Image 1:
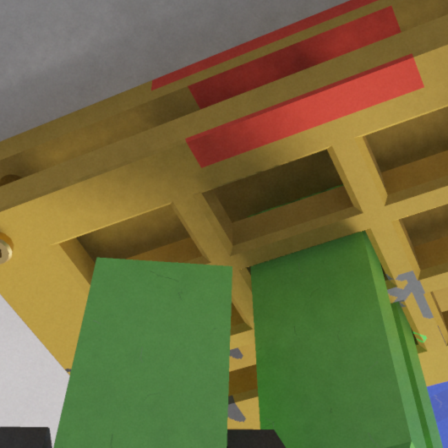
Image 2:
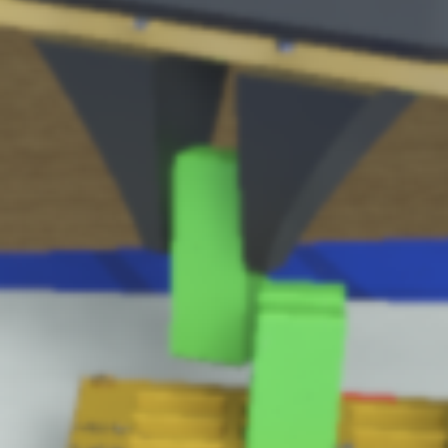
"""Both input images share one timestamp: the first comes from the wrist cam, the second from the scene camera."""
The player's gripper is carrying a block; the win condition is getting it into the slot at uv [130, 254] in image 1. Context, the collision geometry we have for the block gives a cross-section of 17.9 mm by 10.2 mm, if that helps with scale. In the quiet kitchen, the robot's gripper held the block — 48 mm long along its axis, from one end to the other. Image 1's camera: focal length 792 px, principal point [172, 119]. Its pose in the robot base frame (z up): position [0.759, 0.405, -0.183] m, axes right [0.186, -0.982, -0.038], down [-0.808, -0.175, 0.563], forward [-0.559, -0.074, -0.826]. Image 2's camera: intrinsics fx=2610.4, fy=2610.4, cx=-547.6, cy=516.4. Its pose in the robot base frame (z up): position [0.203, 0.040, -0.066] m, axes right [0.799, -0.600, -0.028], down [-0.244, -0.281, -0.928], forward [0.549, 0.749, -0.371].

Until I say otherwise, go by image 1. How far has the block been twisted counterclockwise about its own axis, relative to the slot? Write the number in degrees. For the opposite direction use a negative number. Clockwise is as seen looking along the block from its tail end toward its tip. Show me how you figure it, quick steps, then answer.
Across its tip, its midline runs from [104, 281] to [225, 289]
Matched to the slot, that would run from [111, 300] to [220, 269]
So it's rolled about 27° clockwise
Answer: -27
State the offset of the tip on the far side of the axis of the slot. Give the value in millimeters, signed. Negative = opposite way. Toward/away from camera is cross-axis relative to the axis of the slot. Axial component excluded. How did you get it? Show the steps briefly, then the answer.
Image 1: tip at [164, 285], slot at [130, 254]
Image 2: tip at [216, 357], slot at [179, 402]
Let g be the gap along the axis, d the offset away from image 1's camera, and s the offset to the right in image 1
s ≈ 5.3 mm
In image 1 it looks 3.6 mm out along the axis: 0.7 g + 0.72 d - 0.02 s = 3.6
In image 2 it looks 11.0 mm out along the axis: 0.95 g - 0.28 d - 0.17 s = 11.0
Solving: g = 10.9 mm, d = -5.5 mm
Answer: -5.5
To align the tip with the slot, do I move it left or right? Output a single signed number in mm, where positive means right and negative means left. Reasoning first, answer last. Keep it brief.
Tip at [164, 285], slot at [130, 254]
Gap along the axis ≈ 10.9 mm
Pushed straight in, it lands at [168, 230]
Its miss has a component of 35.8 px right
Scale that way ≈ 6.73 px/mm
Offset = 35.8 / 6.73 = 5.3 mm
Answer: -5.3
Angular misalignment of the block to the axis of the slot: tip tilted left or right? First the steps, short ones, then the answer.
Tip at [164, 285]
20 mm back along its center line: [148, 414]
If it were straight, that would be at [156, 413]
The difference has a component of 8.0 px left
At about 8.73 px/mm, that's 8.0 / 8.73 = 0.9 mm
Its tail end leans asin(0.9 / 20) = 3° that way, so its tip points right
Answer: right
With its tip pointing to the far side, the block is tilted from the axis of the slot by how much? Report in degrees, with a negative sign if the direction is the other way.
-1
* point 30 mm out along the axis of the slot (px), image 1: [109, 431]
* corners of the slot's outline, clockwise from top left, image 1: [57, 247], [169, 208], [202, 260], [93, 295]
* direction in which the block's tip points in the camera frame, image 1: [0.09, -0.57, 0.82]
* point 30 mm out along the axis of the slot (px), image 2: [189, 278]
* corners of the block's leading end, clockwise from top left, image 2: [174, 356], [193, 347], [259, 357], [241, 367]
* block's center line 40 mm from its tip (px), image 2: [222, 186]
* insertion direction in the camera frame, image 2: [0.03, 0.93, 0.37]
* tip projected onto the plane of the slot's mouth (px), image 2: [212, 402]
